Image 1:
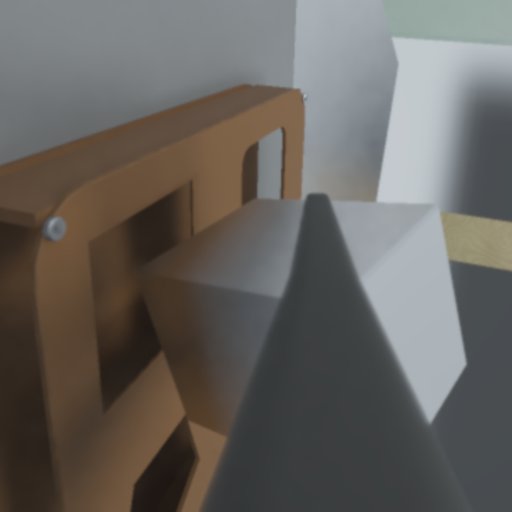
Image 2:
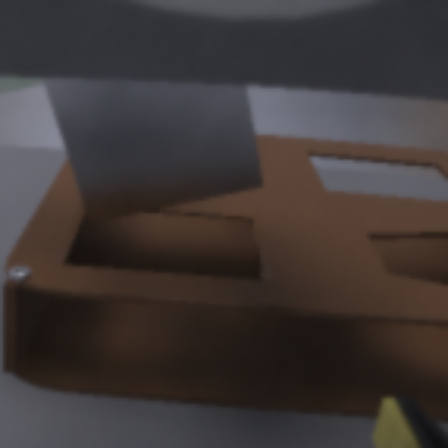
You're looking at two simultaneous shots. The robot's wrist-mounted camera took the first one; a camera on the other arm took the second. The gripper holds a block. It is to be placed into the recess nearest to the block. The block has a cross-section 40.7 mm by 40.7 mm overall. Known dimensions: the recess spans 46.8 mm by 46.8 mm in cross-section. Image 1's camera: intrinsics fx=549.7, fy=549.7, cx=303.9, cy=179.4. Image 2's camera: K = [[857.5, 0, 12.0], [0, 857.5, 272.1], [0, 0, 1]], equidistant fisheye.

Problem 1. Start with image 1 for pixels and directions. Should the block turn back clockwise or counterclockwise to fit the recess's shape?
clockwise
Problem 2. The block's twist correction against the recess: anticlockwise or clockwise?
The twist correction is clockwise.
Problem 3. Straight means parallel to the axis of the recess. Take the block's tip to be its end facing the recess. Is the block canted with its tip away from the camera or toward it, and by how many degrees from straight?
Tip away from the camera, 24°
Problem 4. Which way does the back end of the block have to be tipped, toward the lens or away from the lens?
Away from the lens
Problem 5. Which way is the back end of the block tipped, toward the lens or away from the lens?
Toward the lens
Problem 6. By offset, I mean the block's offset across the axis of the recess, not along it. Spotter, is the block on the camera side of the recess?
Yes
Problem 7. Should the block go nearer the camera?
No
